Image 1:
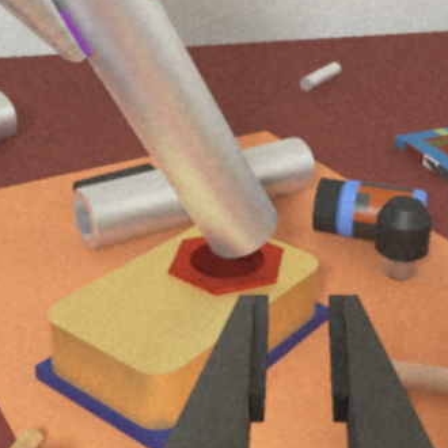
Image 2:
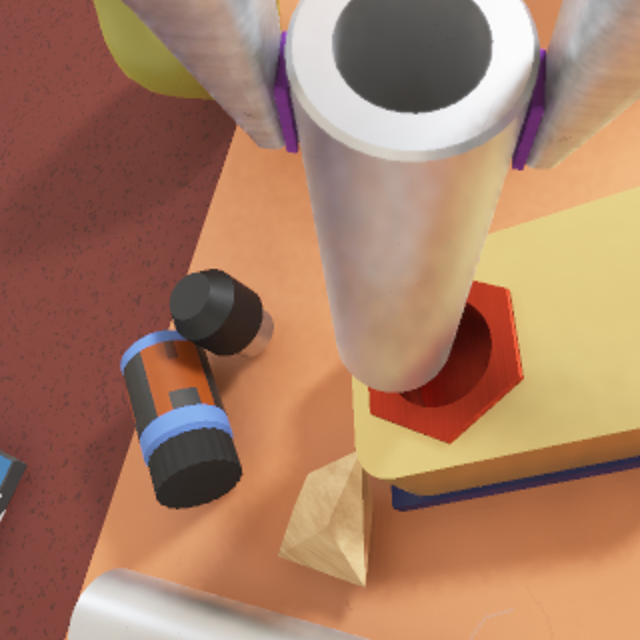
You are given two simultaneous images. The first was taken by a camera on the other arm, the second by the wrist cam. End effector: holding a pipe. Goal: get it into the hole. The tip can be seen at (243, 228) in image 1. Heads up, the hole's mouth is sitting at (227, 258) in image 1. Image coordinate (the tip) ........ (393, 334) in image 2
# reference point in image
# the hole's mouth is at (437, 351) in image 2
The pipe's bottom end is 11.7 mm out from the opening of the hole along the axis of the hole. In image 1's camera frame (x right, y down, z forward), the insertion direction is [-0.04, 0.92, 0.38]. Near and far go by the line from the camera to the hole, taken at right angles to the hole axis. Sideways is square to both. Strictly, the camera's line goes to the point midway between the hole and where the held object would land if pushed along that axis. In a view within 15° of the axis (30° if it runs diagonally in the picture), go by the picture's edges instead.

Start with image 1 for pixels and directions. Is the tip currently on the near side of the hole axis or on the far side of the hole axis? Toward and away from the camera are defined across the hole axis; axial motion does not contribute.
Far side

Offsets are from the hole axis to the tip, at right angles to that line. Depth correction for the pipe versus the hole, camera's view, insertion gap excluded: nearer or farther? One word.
nearer

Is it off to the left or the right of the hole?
right

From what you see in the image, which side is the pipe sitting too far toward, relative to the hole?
The right

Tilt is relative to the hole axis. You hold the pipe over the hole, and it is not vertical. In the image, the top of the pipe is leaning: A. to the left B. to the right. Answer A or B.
A

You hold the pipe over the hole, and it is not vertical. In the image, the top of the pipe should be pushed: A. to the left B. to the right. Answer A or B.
B

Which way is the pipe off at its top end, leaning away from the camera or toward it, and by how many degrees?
Toward the camera, 16°

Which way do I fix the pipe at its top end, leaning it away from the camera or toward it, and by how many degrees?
Away from the camera, 16°
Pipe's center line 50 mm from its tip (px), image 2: (398, 268)
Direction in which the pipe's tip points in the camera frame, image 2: [0.01, 0.33, 0.94]
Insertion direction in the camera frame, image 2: [0.47, 0.40, 0.79]
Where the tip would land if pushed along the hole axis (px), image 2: (413, 349)
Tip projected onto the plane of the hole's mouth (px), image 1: (242, 253)

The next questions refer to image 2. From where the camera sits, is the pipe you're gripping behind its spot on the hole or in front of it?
Behind

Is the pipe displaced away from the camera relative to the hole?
Yes
